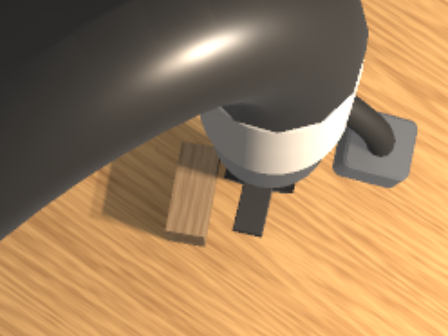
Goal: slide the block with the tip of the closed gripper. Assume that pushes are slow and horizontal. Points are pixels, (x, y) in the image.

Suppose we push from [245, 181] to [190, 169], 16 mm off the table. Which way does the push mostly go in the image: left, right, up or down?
left

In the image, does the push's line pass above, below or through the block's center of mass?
Above it

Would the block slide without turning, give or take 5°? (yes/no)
no
